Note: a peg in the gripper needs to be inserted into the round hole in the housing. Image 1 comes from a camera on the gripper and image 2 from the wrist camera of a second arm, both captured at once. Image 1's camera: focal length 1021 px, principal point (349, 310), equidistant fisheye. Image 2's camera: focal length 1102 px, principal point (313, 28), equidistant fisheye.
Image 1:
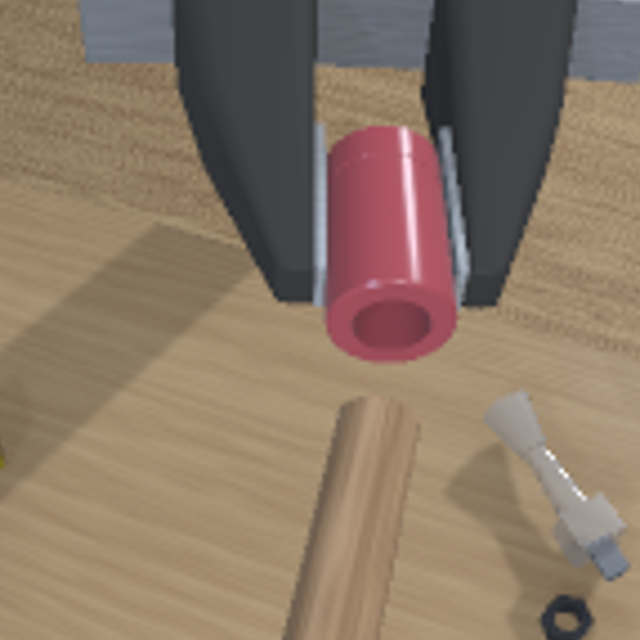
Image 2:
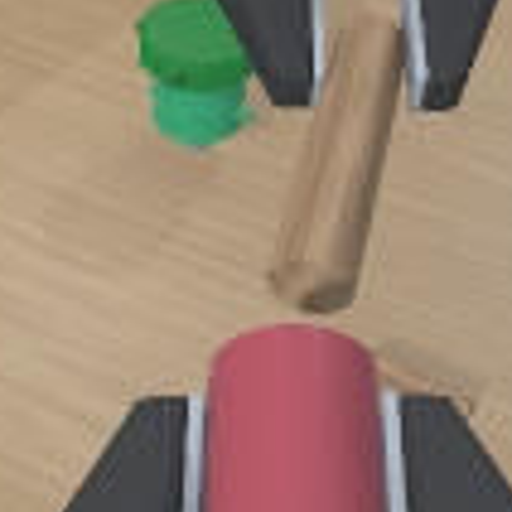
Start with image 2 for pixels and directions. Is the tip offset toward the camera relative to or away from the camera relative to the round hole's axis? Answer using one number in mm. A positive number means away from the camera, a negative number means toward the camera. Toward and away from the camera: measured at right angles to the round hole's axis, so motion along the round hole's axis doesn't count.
2.3
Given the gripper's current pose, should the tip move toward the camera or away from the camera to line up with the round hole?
toward
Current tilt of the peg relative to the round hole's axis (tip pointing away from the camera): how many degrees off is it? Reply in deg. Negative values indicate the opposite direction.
-0.1
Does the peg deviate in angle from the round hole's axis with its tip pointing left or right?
left
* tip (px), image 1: (379, 418)
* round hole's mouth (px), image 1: (391, 325)
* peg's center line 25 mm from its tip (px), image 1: (336, 614)
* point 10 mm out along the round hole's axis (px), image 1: (396, 393)
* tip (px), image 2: (309, 288)
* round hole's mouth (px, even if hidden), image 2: (293, 370)
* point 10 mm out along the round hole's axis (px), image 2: (292, 289)
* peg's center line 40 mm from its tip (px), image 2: (370, 51)
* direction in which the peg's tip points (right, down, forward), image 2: [-0.20, 0.61, -0.77]
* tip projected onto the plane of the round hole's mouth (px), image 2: (311, 382)
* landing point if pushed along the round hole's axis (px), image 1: (375, 336)
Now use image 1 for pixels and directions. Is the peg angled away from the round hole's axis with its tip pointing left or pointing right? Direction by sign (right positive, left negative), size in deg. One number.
12.4
